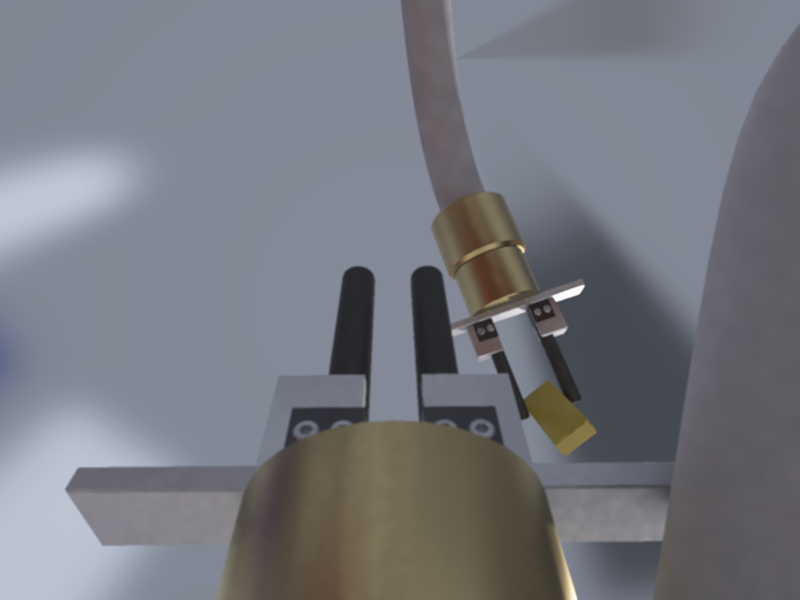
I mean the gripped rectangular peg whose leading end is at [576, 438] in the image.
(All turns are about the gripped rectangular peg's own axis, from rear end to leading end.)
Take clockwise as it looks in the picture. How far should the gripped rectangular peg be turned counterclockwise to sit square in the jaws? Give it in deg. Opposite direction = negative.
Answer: -21.6

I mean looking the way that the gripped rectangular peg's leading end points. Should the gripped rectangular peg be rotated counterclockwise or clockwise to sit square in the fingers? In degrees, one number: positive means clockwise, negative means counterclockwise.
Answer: -21.6

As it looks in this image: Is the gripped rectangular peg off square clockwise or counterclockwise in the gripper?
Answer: Counterclockwise

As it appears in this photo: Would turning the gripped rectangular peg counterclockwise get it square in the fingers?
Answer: No
